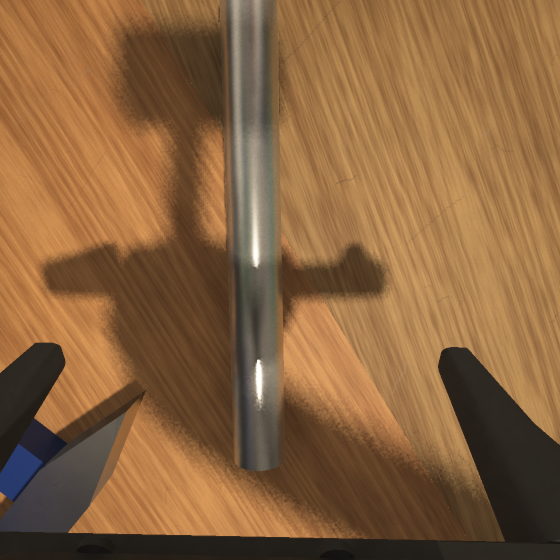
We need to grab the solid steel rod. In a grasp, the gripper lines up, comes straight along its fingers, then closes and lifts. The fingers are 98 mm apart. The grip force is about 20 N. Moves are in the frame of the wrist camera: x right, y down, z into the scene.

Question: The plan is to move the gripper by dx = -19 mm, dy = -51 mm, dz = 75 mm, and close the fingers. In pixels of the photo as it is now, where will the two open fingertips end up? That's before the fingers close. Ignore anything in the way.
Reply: (104, 207) and (332, 208)

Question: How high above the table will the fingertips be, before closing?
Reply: 12 mm

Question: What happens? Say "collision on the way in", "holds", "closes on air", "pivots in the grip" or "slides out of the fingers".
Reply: holds
